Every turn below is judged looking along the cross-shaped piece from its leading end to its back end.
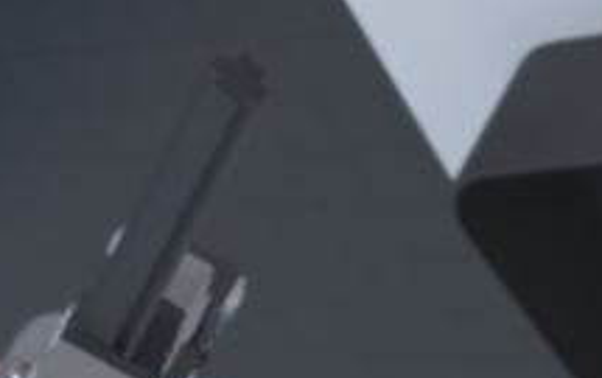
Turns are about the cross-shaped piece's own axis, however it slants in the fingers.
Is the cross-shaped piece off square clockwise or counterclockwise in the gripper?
clockwise
